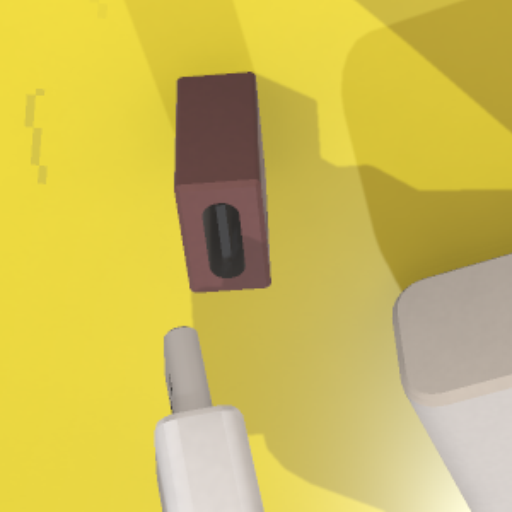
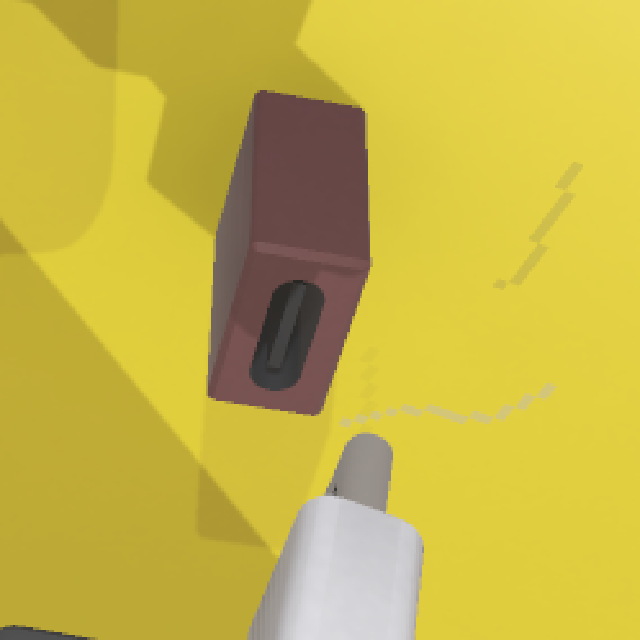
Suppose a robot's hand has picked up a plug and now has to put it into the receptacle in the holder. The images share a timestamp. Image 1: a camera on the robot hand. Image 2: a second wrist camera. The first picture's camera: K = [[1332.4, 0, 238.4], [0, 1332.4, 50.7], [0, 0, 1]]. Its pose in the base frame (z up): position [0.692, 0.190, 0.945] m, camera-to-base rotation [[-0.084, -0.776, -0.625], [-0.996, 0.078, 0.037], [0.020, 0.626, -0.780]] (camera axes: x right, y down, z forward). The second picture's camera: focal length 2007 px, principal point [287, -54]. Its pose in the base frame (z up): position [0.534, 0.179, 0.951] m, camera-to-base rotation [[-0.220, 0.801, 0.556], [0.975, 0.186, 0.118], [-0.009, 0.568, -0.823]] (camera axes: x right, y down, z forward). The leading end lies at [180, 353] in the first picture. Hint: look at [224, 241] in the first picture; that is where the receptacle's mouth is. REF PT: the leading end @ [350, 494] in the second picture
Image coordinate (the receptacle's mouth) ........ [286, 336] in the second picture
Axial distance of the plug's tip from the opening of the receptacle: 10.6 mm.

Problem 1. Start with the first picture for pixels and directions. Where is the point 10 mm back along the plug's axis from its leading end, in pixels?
[205, 481]
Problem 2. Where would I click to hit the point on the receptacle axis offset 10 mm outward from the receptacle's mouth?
[225, 341]
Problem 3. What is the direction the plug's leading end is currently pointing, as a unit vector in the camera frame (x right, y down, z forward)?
[-0.20, -0.74, 0.64]
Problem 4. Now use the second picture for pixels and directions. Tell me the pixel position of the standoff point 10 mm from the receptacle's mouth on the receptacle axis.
[284, 478]
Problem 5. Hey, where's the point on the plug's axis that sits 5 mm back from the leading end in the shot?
[340, 557]
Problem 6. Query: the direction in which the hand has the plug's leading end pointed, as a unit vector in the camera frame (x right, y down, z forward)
[0.13, -0.37, 0.92]
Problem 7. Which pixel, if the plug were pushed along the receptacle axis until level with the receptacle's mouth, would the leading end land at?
[347, 343]
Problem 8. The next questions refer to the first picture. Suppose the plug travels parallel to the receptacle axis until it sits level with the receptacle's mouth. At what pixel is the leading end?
[182, 246]
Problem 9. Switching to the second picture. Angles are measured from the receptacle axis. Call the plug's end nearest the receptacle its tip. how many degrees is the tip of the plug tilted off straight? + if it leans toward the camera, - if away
-13°
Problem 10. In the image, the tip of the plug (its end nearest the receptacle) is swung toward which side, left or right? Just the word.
right
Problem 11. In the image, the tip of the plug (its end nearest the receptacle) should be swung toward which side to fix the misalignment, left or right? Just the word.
left
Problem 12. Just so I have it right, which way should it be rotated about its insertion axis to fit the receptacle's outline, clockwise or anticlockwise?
Anticlockwise
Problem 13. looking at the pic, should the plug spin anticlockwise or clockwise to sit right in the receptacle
anticlockwise
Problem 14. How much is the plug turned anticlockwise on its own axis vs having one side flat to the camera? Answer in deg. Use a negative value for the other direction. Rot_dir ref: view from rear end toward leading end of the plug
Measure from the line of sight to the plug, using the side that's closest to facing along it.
-12
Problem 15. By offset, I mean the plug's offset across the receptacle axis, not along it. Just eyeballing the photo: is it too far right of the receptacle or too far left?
It's too far right.
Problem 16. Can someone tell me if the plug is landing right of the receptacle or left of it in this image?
It's landing right of it.
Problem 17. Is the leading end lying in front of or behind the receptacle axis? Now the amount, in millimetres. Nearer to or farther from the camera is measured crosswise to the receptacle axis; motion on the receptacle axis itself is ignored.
behind, 0.5 mm
